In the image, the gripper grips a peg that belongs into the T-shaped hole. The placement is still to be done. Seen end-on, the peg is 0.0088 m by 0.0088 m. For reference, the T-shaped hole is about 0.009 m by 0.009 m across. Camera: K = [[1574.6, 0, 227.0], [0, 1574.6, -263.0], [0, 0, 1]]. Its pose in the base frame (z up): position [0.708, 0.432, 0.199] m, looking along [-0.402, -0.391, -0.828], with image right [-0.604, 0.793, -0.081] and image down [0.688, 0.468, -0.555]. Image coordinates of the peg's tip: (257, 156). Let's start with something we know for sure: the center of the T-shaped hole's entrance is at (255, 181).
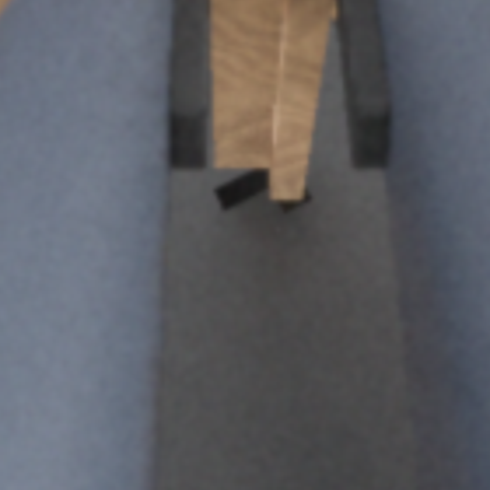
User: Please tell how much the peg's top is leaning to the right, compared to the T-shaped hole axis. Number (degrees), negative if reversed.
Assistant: 4
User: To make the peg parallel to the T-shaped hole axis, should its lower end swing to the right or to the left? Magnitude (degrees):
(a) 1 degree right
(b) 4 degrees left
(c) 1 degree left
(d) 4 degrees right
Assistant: d
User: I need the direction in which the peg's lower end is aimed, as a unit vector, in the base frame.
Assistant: [0.00, -0.10, -1.00]
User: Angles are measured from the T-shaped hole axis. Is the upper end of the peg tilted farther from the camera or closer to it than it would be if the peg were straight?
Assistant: closer
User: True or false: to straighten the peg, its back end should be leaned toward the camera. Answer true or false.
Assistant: false
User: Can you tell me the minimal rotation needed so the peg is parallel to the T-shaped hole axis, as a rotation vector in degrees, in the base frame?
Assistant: [6, 0, 0]
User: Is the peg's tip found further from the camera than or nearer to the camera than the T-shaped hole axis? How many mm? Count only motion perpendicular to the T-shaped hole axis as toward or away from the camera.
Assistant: 0 mm
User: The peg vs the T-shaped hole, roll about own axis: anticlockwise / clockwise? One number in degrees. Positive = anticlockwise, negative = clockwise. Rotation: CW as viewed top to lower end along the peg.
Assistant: -26
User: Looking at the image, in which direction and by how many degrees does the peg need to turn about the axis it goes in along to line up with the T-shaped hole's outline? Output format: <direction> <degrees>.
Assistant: counterclockwise 26
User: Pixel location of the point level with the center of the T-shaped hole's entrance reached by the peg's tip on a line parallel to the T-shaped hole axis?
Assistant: (262, 178)
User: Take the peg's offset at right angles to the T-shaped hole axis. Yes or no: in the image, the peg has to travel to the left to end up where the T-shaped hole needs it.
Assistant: Yes
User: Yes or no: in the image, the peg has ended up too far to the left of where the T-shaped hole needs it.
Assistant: No
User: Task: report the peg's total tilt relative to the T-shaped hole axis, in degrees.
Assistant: 6 degrees
